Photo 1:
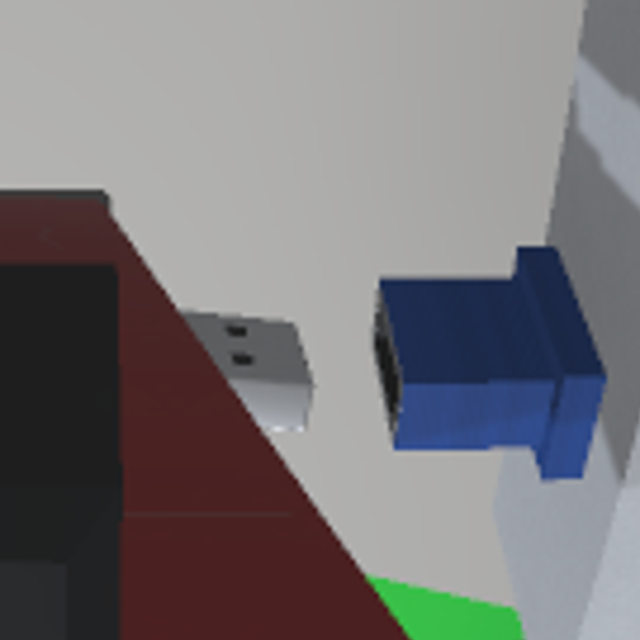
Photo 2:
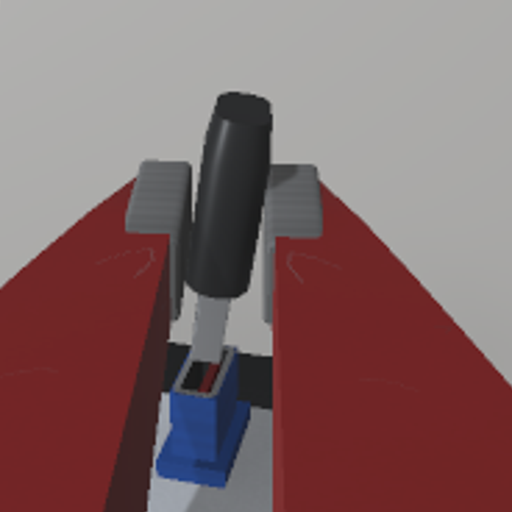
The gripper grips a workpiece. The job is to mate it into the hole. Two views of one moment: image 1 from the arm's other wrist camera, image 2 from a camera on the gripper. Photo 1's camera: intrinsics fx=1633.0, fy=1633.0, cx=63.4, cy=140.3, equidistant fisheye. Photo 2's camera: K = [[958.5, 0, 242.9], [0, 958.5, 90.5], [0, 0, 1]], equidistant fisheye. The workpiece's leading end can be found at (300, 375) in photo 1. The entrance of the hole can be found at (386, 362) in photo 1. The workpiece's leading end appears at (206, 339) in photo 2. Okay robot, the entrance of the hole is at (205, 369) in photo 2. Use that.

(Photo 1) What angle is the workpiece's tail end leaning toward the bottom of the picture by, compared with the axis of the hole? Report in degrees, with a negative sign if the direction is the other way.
-6
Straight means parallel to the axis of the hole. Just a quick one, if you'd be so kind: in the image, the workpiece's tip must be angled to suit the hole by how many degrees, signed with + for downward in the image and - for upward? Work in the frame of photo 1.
-6°
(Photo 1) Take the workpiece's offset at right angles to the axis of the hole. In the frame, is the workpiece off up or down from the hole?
down
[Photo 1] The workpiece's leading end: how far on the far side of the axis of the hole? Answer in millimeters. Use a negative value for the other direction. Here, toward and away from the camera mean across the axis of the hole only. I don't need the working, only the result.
-3.0
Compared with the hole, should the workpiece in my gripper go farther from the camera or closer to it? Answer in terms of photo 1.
It should go farther from the camera.
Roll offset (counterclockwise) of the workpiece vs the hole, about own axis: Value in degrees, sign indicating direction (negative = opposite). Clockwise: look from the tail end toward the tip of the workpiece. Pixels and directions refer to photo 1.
12
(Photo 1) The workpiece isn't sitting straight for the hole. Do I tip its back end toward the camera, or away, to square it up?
Away
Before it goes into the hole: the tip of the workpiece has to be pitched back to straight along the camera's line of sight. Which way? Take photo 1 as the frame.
Toward the lens
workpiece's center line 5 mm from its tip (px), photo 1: (242, 369)
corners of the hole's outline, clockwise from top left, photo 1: (379, 297), (400, 386), (393, 430), (374, 341)
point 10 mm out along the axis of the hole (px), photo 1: (273, 363)
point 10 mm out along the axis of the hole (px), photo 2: (204, 317)
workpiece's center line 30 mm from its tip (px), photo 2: (235, 165)
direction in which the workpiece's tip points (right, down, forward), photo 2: [-0.15, 0.92, 0.35]
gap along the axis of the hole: 8.0 mm
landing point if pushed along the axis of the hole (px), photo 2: (206, 380)
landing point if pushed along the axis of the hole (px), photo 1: (393, 374)
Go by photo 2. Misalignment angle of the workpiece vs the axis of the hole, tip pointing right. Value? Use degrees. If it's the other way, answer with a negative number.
-7
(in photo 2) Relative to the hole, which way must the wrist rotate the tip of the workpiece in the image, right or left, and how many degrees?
Right, 7 degrees
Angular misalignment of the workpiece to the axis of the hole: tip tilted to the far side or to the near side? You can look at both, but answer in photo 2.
far side
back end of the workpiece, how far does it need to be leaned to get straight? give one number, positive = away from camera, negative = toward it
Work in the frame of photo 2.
+2°
